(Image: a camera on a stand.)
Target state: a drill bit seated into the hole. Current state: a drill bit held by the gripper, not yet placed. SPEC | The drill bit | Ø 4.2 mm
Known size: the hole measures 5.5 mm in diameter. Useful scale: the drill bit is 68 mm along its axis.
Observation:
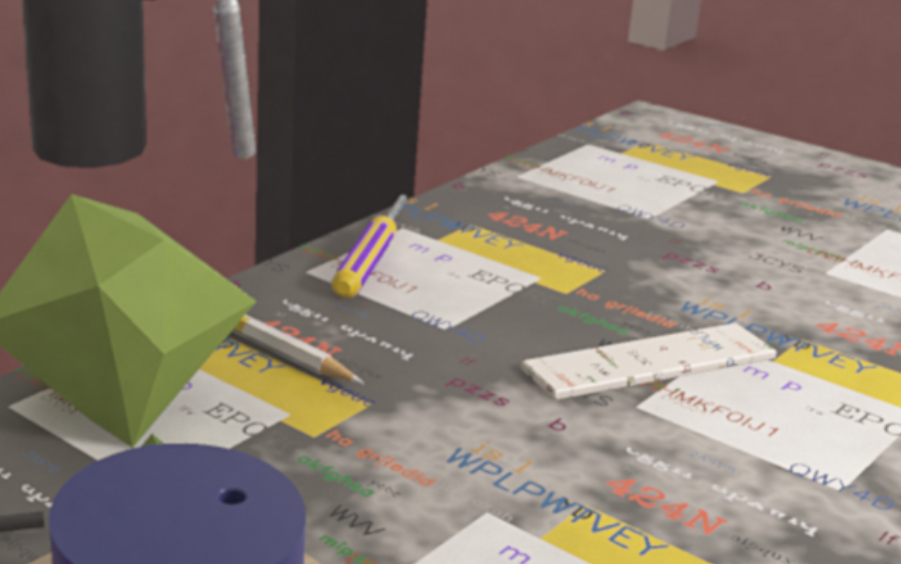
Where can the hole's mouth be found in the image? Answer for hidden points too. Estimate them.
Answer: [232, 496]

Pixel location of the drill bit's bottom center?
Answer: [243, 153]

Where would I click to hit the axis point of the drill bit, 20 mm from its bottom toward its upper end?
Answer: [232, 59]

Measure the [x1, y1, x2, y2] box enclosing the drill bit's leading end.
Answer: [234, 147, 253, 158]

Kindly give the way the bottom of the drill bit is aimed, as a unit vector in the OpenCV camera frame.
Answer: [0.10, 0.74, 0.67]

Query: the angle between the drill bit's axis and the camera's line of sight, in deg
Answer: 53.2°

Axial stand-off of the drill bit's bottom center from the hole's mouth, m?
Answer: 0.0735 m

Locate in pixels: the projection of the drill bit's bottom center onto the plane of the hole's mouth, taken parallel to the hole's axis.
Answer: [240, 495]

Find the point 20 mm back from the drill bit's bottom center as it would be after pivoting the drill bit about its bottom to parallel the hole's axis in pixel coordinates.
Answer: [245, 44]

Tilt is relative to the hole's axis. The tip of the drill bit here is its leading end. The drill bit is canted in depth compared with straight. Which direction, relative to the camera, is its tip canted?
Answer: Away from the camera

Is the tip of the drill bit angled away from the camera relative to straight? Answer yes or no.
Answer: yes
